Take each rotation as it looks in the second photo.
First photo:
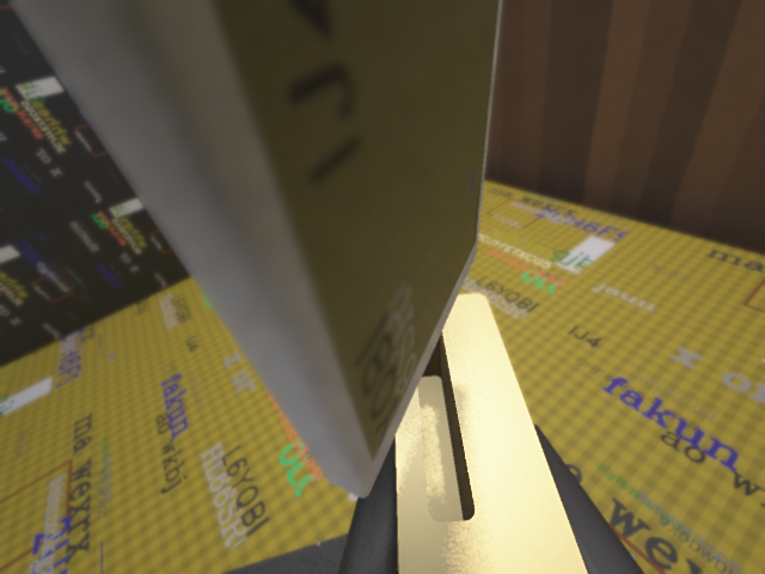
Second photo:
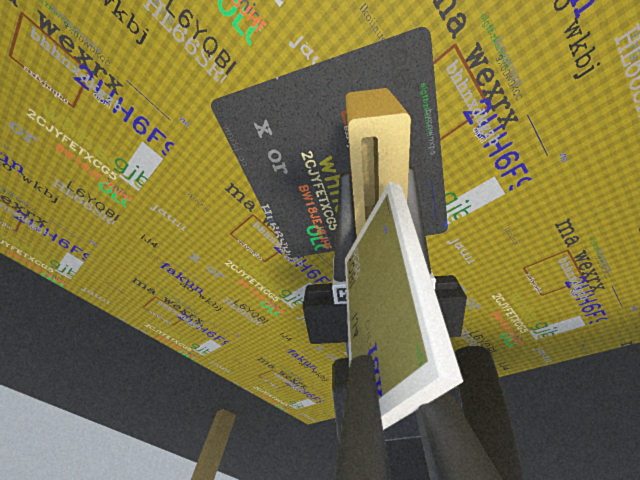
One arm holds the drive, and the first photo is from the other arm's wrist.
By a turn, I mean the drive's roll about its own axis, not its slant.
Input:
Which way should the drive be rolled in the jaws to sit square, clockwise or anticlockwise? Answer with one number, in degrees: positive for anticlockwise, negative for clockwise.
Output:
+26
